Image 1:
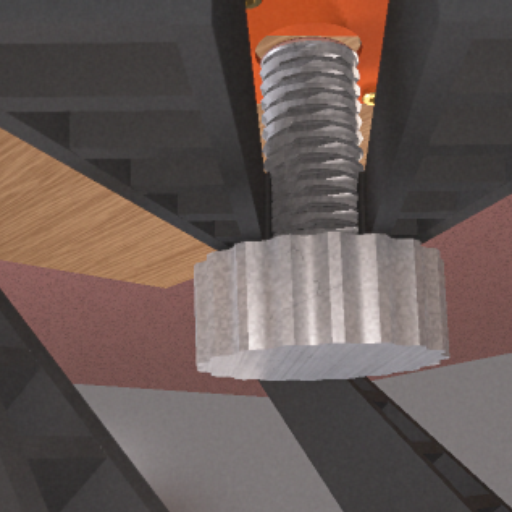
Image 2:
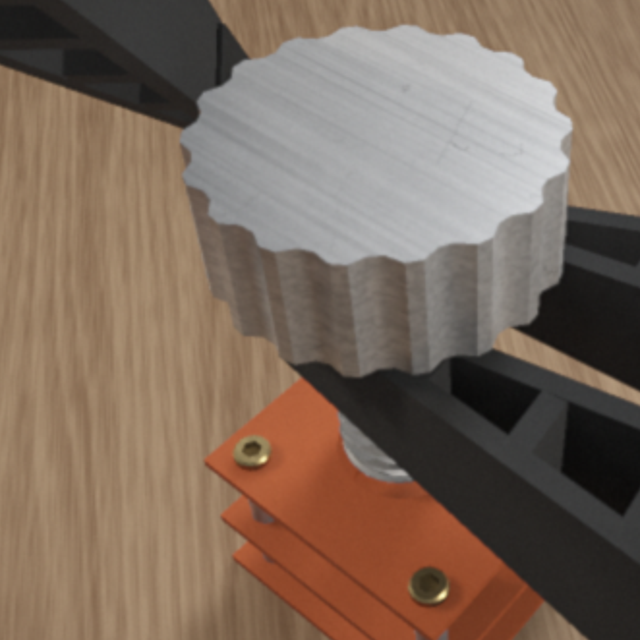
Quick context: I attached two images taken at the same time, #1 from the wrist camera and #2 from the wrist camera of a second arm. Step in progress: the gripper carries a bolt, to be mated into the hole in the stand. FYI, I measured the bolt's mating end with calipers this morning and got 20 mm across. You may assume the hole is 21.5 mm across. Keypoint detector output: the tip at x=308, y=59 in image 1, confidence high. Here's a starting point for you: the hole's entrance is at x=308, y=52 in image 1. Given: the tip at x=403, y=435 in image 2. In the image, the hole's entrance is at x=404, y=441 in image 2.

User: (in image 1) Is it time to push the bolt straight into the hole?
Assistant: Yes. It's lined up and straight, so push it straight in.
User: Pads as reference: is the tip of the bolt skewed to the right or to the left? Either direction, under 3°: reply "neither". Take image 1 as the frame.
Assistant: neither
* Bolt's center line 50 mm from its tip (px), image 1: x=319, y=306
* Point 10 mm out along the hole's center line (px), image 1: x=311, y=99
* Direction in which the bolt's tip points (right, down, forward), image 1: [-0.04, -0.99, 0.13]
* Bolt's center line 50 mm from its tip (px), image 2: x=383, y=199
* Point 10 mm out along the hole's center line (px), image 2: x=401, y=404
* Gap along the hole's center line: 2 mm
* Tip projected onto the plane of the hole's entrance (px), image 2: x=403, y=441
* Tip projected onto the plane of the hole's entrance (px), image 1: x=308, y=52
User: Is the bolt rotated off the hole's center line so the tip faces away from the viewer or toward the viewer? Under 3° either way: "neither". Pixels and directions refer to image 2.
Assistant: neither
